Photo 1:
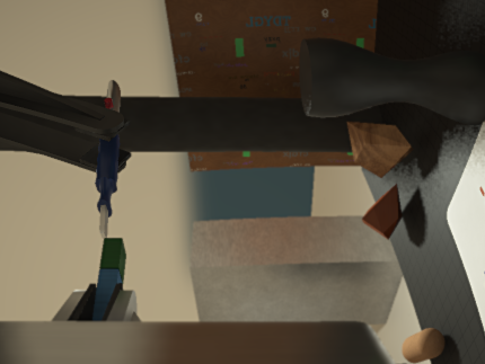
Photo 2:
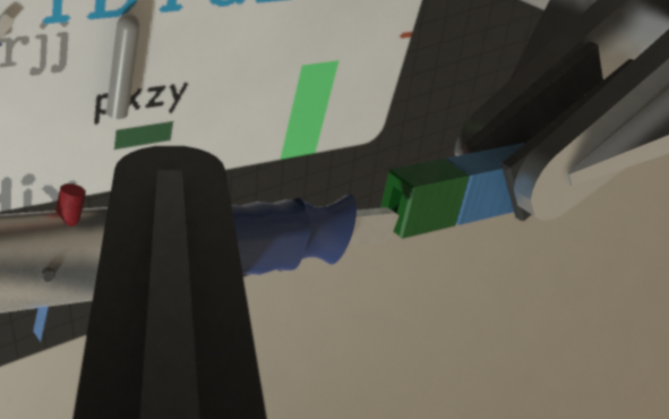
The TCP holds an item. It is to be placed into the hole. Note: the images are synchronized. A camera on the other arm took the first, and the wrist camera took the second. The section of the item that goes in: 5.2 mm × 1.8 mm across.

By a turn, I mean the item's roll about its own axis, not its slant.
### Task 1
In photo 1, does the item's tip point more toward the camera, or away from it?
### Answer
Toward
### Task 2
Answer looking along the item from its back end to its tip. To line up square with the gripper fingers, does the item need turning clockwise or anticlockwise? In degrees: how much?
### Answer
Anticlockwise, 5°
